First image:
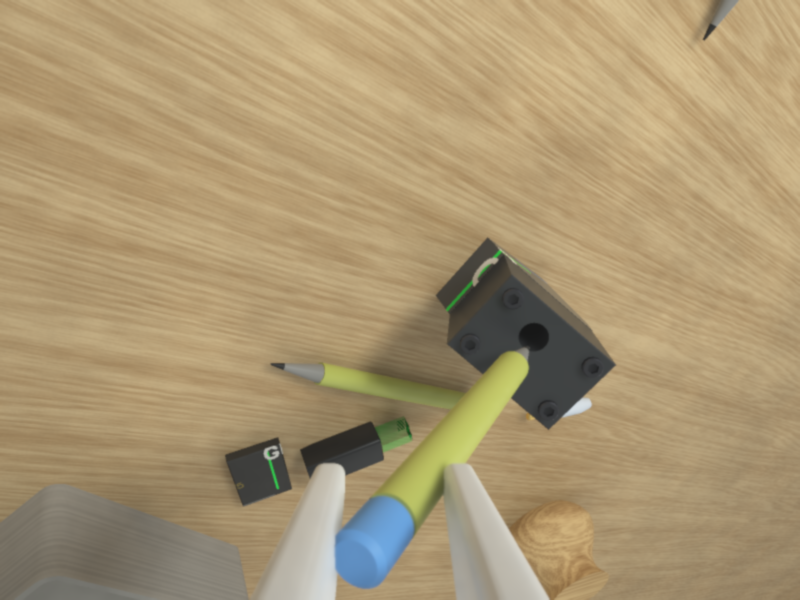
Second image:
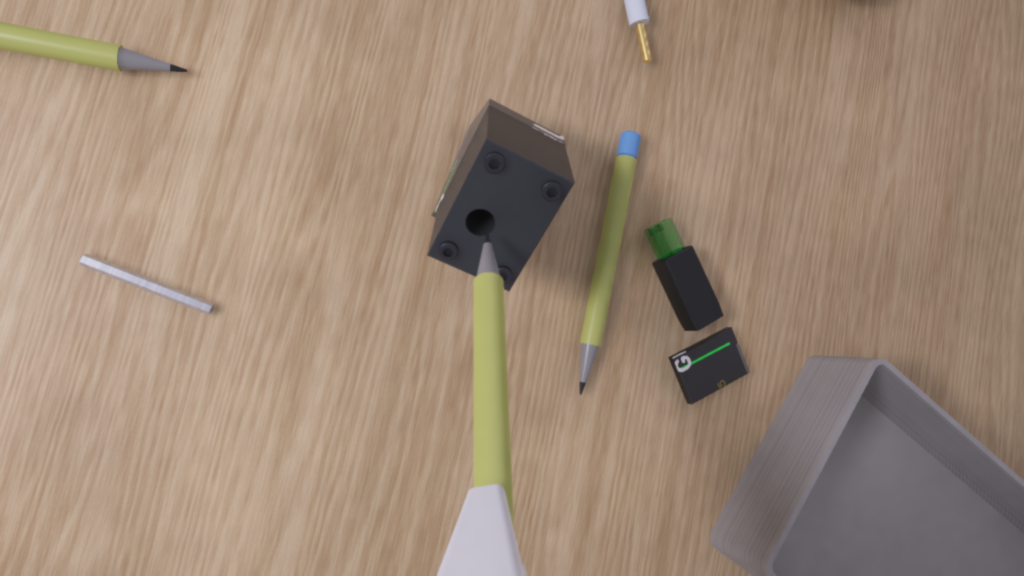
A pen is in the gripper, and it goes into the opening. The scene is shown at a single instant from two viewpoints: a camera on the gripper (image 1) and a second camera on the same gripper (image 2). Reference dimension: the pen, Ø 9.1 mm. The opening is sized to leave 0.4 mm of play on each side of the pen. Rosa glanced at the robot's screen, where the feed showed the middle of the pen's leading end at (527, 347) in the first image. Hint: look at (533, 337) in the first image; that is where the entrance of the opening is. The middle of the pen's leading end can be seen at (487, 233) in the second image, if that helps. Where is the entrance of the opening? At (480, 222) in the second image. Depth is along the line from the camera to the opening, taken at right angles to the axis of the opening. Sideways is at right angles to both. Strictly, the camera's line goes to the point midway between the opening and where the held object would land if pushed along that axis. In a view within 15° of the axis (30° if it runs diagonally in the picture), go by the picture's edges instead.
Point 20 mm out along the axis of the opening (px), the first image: (541, 357)
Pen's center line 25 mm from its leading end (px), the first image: (509, 370)
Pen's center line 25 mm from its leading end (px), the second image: (488, 291)
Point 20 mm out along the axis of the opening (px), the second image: (478, 250)
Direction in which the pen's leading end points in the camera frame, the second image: [-0.04, -0.74, 0.67]
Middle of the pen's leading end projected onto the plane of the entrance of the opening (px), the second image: (487, 227)
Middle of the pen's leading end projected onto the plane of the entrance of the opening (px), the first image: (526, 342)
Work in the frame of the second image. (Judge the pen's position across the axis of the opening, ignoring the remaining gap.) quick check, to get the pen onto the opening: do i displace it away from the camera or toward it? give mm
toward the camera, 2 mm
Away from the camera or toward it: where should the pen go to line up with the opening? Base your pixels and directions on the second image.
Toward it
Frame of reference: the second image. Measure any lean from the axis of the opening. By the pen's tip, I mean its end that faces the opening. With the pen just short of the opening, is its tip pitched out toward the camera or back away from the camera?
Out toward the camera
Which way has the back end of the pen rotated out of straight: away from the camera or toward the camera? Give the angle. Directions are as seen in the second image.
Away from the camera, 17°
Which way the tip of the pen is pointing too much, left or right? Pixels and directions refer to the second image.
It points too much to the left.
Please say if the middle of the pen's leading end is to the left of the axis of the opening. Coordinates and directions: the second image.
No
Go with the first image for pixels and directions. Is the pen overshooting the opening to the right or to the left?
left
